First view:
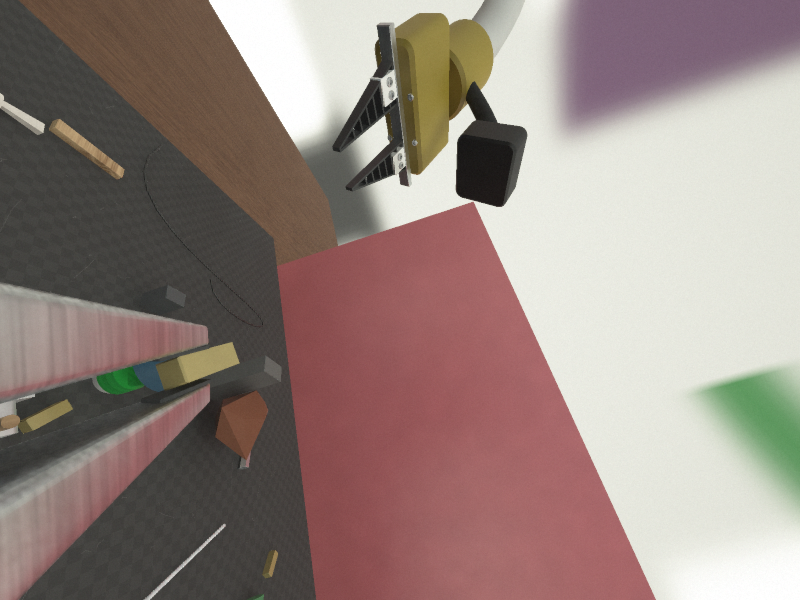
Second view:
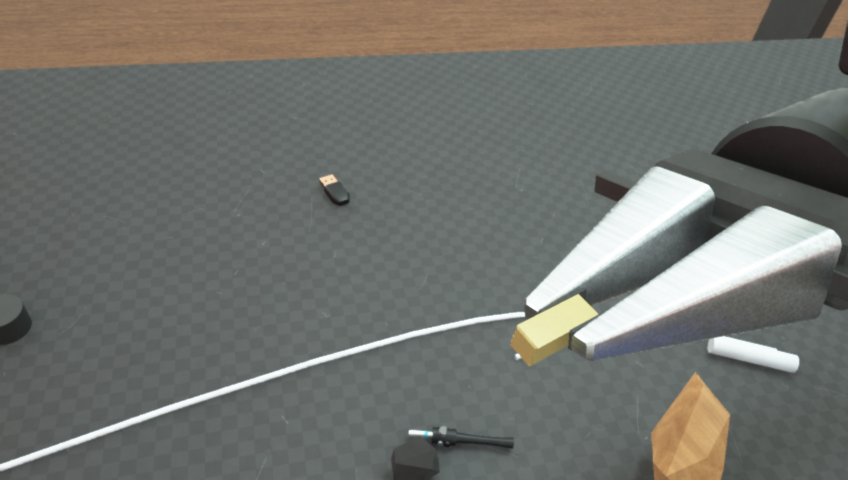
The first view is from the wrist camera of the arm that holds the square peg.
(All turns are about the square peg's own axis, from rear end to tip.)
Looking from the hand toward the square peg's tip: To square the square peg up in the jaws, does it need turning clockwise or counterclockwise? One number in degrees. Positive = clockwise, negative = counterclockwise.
19
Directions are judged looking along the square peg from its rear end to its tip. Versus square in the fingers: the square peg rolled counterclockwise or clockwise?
counterclockwise
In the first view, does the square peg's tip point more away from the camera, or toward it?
away
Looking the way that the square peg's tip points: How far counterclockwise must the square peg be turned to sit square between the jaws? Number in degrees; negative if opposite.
-19
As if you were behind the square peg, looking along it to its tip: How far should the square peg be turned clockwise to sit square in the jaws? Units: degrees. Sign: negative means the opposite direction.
19
